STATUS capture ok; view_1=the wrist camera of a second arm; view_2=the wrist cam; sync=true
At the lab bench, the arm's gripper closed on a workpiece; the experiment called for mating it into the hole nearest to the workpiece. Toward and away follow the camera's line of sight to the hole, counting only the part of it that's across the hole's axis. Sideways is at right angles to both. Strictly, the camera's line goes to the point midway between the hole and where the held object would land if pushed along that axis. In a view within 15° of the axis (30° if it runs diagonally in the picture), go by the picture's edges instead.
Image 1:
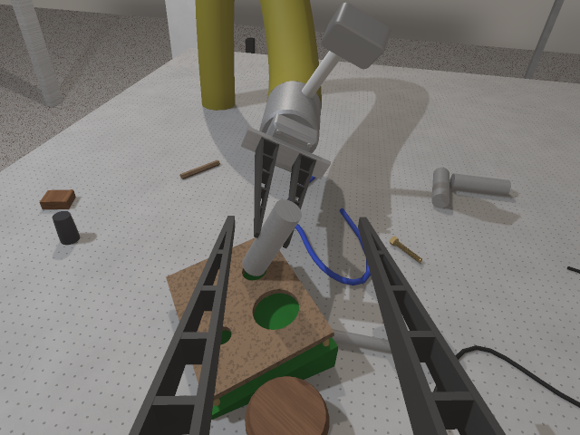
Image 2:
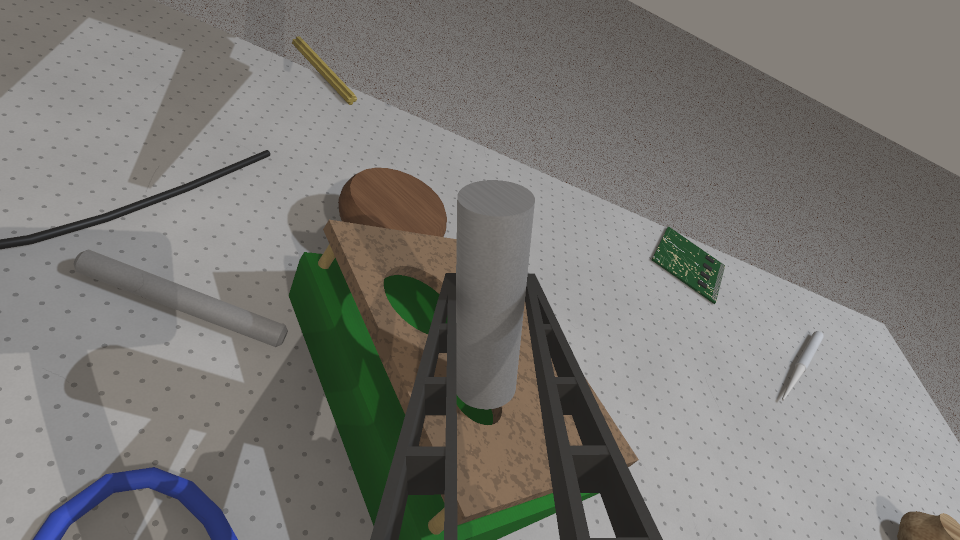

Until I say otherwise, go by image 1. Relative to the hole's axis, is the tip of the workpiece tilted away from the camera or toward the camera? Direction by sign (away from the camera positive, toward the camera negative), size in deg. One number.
+15
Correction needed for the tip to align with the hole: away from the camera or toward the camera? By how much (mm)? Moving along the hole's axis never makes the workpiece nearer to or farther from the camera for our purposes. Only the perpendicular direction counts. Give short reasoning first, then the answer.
Image 1: tip at (254, 265), hole at (254, 270)
Image 2: tip at (485, 385), hole at (476, 398)
Let g be the gap along the axis, d the offset away from image 1's camera, and s the offset to the right in image 1
s ≈ 1.1 mm
In image 1 it looks 4.3 mm out along the axis: 0.67 g + 0.74 d = 4.3
In image 2 it looks 5.1 mm out along the axis: 0.79 g - 0.35 d - 0.51 s = 5.1
Solving: g = 7.0 mm, d = -0.5 mm
Answer: away, 0.5 mm
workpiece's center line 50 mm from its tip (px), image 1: (275, 231)
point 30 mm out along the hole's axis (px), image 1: (247, 247)
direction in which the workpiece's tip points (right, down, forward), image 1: [-0.40, 0.63, 0.66]
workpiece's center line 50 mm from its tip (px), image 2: (491, 271)
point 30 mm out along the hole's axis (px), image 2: (526, 347)
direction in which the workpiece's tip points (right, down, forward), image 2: [-0.04, 0.82, 0.57]
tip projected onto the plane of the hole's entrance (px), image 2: (474, 396)
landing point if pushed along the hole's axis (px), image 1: (255, 270)
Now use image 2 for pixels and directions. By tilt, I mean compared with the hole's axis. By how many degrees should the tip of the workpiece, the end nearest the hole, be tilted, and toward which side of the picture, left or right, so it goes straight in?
27° to the left
